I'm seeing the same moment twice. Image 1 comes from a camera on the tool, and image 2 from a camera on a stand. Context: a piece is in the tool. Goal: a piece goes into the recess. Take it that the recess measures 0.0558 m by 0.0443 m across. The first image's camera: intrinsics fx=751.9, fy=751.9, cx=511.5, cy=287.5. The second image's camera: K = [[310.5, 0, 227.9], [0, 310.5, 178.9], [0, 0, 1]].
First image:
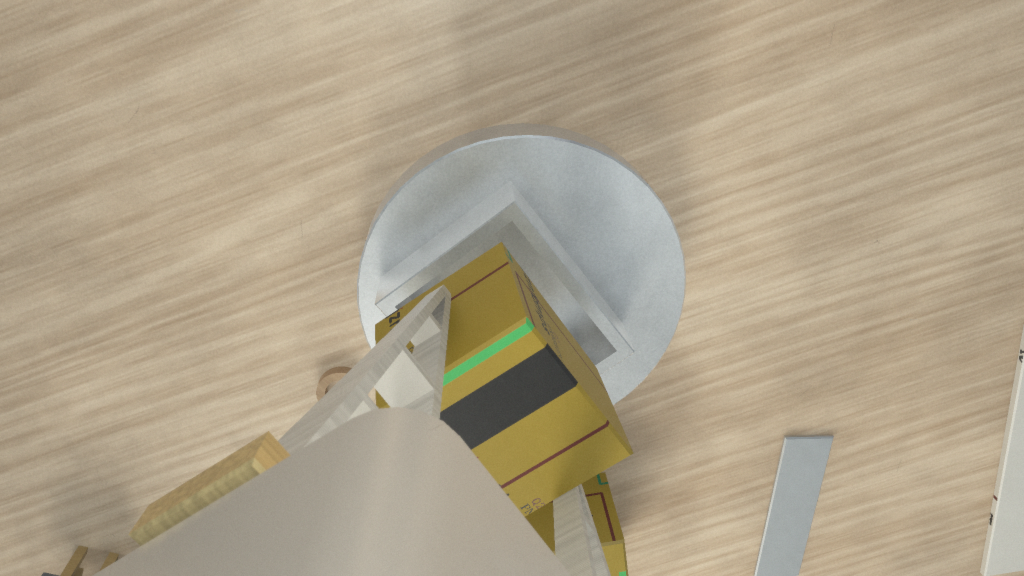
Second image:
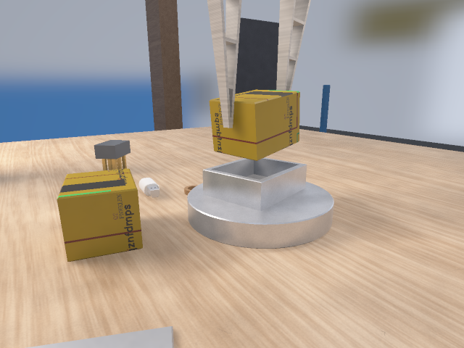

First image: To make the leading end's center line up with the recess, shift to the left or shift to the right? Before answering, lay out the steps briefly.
Leading end at (490, 345), recess at (508, 329)
Gap along the axis ≈ 14.3 mm
Pushed straight in, it lands at (488, 322)
Its miss has a component of 19.2 px to the left
Scale that way ≈ 3.24 px/mm
Offset = 19.2 / 3.24 = 5.9 mm
=> right
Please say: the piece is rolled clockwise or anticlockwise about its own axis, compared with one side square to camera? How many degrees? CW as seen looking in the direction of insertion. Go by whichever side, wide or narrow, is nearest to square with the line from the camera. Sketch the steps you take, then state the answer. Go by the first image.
Across its leading end, its midline runs from (434, 381) to (548, 308)
Square to the camera, that would run from (422, 362) to (557, 329)
So it's rolled about 22° anticlockwise
=> anticlockwise, 22 degrees
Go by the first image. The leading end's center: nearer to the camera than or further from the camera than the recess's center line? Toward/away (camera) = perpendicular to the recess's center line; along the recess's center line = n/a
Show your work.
The first image: leading end at (490, 345), recess at (508, 329)
The second image: leading end at (257, 146), recess at (256, 166)
Let g be the gap along the axis, d the offset away from the first image's camera, and s the offset to the right in the first image
s ≈ -5.9 mm
In the first image it looks 3.9 mm out along the axis: 0.47 g + 0.88 d + 0.02 s = 3.9
In the second image it looks 15.5 mm out along the axis: 0.97 g - 0.1 d - 0.22 s = 15.5
Solving: g = 14.3 mm, d = -3.1 mm
=> nearer
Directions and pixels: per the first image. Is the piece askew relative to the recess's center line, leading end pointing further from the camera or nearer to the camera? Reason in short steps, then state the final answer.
If it were straight, the piece would be seen about 29° from end-on
It's seen about 35° from end-on
Its tail end leans 35 - 29 = 6° further from the camera, so its leading end points nearer to the camera
=> nearer
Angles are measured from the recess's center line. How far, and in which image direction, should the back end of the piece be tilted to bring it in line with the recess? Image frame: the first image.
5° to the left
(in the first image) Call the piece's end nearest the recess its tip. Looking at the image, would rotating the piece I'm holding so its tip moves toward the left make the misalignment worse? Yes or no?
Yes
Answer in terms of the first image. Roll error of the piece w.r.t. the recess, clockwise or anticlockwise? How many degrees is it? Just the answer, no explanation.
clockwise, 4 degrees
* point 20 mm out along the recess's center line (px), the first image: (513, 362)
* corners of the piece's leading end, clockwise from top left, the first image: (379, 323), (500, 244), (592, 365), (482, 432)
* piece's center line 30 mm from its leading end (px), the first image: (506, 411)
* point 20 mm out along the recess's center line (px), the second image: (256, 141)
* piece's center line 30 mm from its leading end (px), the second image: (255, 108)
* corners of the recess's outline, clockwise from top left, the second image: (210, 169), (253, 157), (299, 164), (259, 179)
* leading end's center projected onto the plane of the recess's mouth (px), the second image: (256, 164)
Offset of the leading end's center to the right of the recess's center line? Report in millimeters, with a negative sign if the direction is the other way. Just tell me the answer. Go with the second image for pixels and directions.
0.5
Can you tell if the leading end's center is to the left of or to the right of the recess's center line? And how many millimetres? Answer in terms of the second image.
right, 0.5 mm
